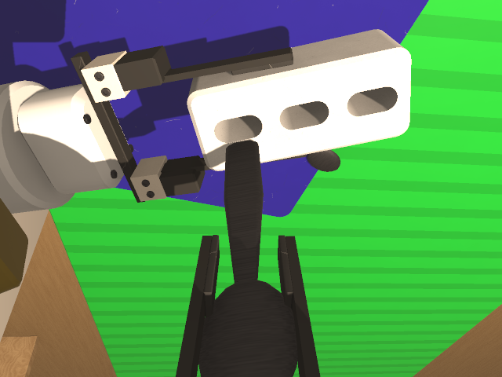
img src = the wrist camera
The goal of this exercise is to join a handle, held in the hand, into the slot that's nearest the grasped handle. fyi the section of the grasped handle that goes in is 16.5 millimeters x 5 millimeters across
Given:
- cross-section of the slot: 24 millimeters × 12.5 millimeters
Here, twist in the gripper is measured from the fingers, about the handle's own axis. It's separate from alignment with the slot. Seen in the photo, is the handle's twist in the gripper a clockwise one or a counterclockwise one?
It's a counterclockwise twist.

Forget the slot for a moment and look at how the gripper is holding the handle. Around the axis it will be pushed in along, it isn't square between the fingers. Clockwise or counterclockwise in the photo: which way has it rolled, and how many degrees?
counterclockwise, 11 degrees

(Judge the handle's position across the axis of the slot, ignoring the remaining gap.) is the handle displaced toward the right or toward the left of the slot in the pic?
toward the right

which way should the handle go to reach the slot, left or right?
left

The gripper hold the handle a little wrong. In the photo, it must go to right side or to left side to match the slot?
Left side

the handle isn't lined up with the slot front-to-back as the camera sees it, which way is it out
back, away from the camera

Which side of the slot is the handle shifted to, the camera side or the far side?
The far side, 8 mm.

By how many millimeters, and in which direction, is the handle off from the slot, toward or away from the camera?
8 mm away from the camera
